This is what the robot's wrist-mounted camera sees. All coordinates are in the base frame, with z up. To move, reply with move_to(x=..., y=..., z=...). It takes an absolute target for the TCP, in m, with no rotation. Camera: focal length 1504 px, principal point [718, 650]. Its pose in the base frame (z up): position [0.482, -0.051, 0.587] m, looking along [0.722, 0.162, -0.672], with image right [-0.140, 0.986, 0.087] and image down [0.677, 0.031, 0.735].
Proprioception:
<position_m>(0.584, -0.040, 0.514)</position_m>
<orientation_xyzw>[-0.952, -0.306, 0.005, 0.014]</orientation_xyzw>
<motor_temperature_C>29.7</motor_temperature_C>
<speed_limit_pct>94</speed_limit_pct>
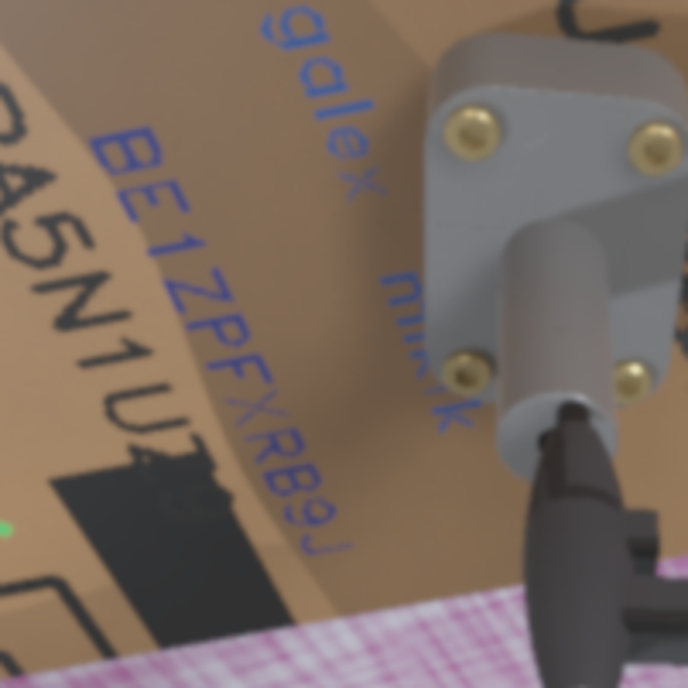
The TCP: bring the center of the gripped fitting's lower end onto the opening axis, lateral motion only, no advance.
move_to(x=0.589, y=-0.041, z=0.514)

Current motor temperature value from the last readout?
29.7 C

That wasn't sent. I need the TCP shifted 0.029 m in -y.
move_to(x=0.584, y=-0.069, z=0.514)
